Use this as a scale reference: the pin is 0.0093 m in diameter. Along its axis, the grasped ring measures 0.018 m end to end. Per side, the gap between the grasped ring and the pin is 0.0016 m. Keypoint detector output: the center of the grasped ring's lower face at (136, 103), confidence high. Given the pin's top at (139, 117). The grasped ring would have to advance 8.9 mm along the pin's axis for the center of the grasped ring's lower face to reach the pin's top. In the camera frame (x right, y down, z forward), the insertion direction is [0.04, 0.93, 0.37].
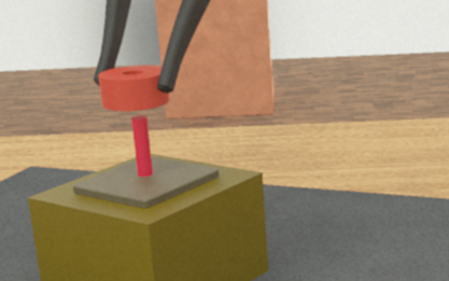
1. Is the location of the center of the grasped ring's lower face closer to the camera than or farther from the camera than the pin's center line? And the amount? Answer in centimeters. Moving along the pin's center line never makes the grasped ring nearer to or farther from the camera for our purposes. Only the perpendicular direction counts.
Unclear from this view: probably between 0.50 cm closer and 0.60 cm farther. A closer look or another angle would help.

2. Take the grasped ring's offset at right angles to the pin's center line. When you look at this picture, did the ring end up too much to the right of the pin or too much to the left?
left

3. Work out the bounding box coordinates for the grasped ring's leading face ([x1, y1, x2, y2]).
[102, 95, 169, 111]

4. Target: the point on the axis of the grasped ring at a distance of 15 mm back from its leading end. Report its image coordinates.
(133, 77)

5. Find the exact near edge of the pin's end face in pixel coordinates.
(139, 119)

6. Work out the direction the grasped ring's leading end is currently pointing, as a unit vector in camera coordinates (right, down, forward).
[0.04, 0.93, 0.37]

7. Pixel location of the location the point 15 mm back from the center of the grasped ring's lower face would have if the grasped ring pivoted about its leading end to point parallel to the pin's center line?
(133, 77)

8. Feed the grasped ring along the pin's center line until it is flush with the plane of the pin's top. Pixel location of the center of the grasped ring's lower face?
(137, 117)

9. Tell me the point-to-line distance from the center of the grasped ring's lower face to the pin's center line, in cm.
0.15 cm

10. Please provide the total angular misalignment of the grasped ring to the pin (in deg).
0 deg
